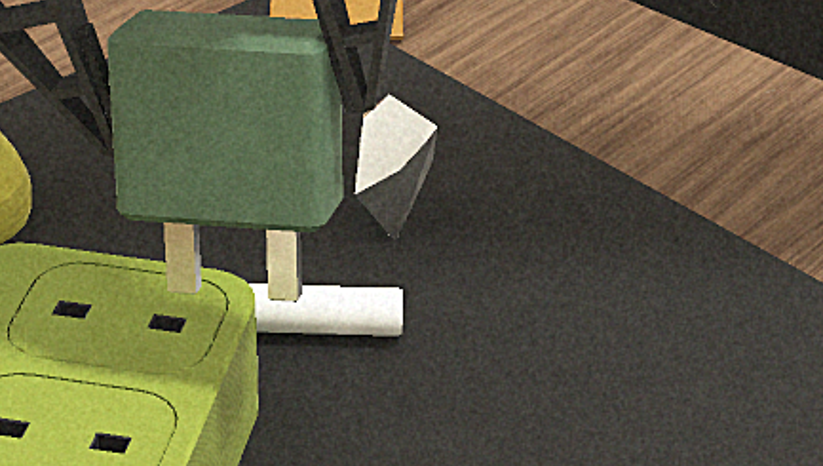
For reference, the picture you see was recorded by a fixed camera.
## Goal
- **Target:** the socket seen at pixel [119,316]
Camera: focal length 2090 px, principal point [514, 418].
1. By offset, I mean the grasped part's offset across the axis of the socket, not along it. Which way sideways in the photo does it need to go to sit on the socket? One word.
left

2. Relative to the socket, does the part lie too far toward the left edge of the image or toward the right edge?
It lies too far toward the right edge.

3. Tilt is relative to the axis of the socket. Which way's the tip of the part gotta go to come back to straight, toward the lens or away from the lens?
Away

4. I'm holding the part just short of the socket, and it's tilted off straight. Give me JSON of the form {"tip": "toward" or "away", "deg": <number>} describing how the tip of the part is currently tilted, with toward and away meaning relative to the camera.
{"tip": "toward", "deg": 15}

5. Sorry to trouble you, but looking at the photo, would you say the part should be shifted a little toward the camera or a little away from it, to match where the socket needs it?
away

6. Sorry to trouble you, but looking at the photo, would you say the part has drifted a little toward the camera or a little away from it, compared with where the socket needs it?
toward
